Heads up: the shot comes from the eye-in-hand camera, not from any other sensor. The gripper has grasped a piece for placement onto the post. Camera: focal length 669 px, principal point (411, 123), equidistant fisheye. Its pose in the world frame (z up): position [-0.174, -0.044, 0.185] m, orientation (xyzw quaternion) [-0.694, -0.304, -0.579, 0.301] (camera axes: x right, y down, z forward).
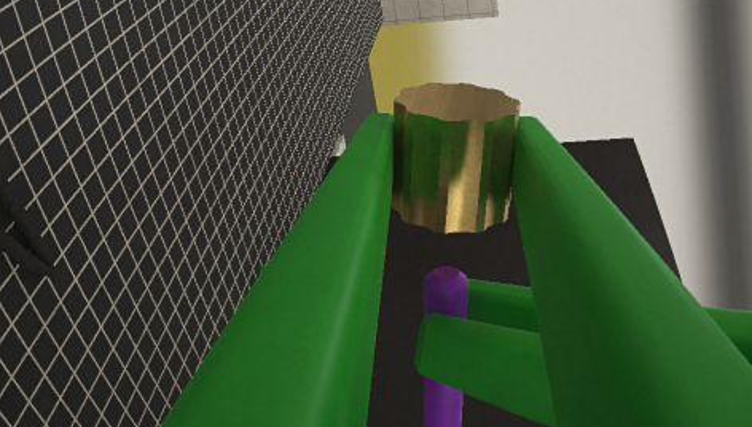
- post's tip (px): (446, 272)
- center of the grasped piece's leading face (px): (450, 204)
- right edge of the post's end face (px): (459, 273)
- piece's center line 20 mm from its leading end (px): (457, 108)
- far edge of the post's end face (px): (446, 266)
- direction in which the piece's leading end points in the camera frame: [-0.04, 0.94, 0.34]
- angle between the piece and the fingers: 90°
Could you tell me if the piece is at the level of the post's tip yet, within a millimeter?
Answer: no
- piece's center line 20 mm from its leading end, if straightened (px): (451, 108)
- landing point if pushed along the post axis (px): (449, 257)
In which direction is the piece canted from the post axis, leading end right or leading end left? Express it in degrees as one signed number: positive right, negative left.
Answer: -3
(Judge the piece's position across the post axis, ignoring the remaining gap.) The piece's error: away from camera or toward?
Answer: Away from the camera.
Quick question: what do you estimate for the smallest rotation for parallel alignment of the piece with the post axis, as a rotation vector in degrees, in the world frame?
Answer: [-1, -3, 0]
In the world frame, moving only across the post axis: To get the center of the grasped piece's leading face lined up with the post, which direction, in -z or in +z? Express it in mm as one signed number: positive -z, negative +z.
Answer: 0.1
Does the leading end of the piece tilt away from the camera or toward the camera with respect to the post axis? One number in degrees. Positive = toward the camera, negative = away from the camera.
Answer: 0
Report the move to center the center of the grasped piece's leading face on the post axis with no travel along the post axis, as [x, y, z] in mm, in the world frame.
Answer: [-2.1, -5.7, -0.1]
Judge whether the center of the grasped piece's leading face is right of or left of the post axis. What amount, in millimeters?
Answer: right, 0.5 mm
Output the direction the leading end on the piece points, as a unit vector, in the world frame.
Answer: [0.93, -0.34, -0.16]
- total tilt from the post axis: 3°
